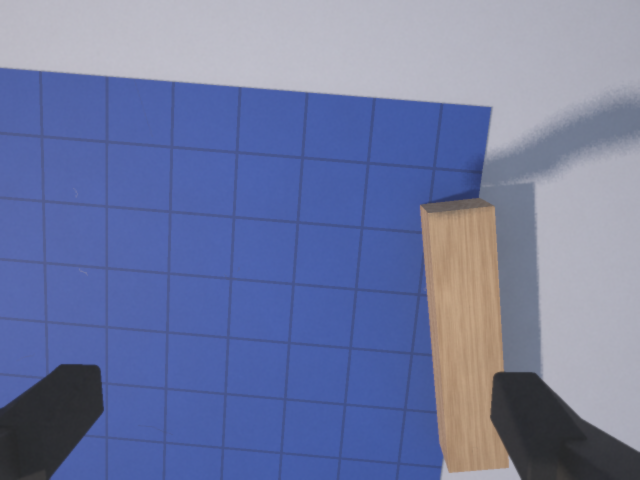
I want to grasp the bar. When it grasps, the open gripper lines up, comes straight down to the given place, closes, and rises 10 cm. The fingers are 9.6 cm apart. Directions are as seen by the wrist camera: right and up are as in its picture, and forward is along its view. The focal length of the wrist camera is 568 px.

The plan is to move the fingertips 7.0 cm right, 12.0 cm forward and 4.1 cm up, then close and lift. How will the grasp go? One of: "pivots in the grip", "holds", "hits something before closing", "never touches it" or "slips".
holds
